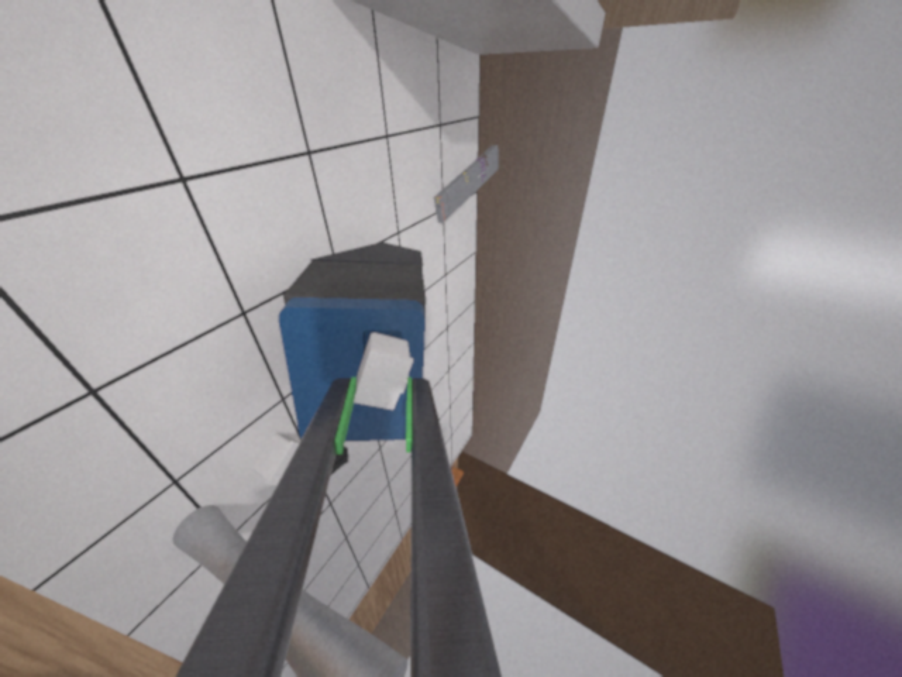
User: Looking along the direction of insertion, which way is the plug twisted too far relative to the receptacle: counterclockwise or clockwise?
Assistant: clockwise

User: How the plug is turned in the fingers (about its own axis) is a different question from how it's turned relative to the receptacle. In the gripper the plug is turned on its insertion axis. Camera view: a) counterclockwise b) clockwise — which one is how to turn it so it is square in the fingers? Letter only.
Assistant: a

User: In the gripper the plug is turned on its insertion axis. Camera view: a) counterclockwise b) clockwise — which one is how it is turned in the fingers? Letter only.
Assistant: b

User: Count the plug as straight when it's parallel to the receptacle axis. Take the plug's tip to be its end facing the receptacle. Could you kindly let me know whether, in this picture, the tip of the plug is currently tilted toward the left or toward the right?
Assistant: The tip is tilted toward the left.

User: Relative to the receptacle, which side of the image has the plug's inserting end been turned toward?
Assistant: Left

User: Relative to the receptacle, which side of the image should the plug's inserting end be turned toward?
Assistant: Right
